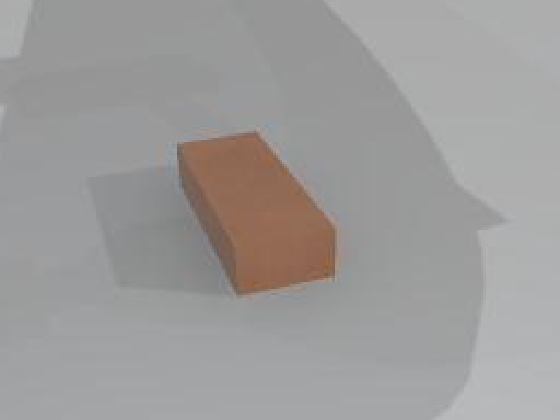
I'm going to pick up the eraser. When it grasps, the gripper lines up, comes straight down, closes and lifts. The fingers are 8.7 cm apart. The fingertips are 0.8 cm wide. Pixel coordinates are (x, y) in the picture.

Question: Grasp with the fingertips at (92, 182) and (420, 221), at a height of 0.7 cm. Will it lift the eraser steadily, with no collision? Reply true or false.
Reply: true
